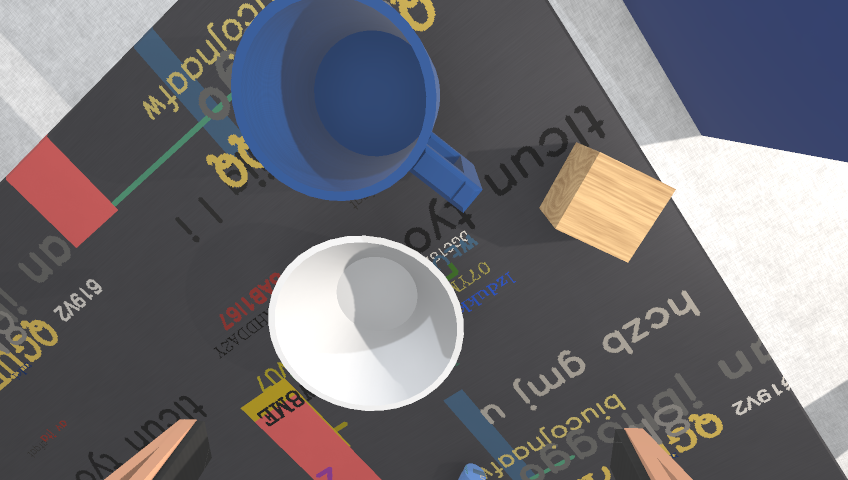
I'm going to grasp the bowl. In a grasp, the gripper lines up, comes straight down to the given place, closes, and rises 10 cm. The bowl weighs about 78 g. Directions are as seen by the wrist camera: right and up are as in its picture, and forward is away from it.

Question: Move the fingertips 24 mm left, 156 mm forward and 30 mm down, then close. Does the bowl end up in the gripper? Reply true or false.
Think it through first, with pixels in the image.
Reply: Open fingertips: (292, 376) and (461, 378)
Their height above the table: 31 mm
Way in: clear.
The fingers overlap it by 16 mm from their tips.
They meet a corner or a slope.
That's too steep for friction to hold.
Answer: false
